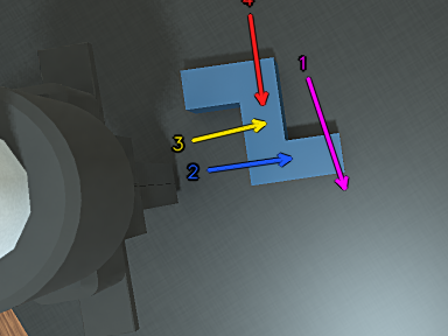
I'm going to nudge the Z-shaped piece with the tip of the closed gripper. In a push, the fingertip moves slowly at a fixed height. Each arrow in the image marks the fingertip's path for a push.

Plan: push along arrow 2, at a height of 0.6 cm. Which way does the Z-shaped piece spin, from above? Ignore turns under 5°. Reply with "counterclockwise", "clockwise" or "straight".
counterclockwise

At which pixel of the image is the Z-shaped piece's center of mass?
(265, 123)

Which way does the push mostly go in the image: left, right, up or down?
right

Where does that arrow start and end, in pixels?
From (209, 170) to (289, 158)
